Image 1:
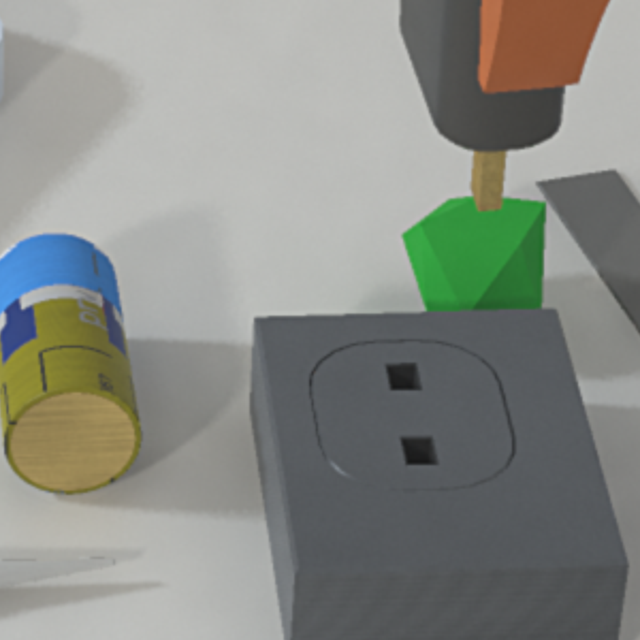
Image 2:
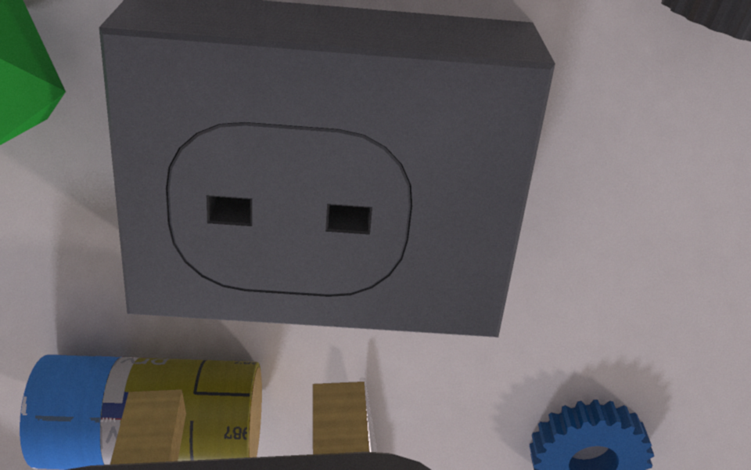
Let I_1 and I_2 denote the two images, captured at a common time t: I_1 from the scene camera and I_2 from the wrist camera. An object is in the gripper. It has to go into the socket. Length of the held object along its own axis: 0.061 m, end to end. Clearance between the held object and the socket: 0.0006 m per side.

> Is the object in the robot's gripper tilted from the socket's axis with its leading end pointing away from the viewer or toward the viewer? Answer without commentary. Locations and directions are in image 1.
away

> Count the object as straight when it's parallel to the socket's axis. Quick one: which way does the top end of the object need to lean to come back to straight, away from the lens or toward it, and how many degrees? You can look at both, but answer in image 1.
Away from the lens, 4°

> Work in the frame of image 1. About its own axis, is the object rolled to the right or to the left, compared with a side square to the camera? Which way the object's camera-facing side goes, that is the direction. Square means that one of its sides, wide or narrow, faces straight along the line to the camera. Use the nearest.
right

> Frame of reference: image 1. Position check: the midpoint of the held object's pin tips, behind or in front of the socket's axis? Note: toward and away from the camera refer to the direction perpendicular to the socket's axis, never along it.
behind

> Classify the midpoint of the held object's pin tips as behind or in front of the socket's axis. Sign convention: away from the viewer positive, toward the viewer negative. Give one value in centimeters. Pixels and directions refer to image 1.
0.2

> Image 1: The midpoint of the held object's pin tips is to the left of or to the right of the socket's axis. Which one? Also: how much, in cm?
0.7 cm right

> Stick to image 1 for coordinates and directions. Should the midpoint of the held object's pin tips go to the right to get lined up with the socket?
no

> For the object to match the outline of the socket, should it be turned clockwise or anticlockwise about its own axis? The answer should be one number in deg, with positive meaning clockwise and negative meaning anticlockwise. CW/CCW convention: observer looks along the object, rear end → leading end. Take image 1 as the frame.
5

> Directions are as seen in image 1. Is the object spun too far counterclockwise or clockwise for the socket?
Counterclockwise

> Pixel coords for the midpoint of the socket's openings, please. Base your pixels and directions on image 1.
(411, 413)

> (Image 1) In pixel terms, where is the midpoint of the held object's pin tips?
(471, 162)

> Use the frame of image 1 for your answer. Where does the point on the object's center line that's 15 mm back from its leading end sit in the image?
(477, 92)

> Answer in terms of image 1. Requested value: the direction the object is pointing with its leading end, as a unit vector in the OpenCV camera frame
[0.02, 0.74, 0.67]

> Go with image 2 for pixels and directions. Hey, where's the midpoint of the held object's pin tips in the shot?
(249, 395)

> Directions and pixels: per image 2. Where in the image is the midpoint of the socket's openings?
(289, 215)

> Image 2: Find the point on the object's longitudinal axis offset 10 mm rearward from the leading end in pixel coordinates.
(243, 459)

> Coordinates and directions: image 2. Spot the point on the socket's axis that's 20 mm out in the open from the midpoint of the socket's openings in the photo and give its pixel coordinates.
(278, 277)

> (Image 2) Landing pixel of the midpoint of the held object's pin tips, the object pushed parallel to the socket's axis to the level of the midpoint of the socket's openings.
(288, 182)

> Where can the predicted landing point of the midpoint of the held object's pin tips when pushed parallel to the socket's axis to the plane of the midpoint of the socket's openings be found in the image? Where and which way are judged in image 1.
(448, 411)

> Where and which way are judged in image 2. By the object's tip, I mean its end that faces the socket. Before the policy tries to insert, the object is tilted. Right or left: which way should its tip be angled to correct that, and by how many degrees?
Right, 4 degrees

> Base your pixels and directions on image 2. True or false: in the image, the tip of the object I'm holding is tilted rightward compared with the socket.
False
